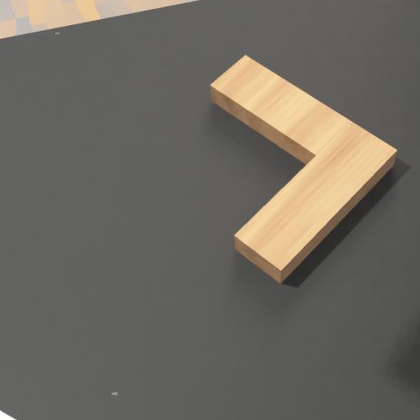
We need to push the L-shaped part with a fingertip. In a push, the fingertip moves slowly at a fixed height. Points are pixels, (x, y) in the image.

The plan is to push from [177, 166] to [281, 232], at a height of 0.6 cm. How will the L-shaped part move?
It slides, and turns counterclockwise by about 20° (seen from above).
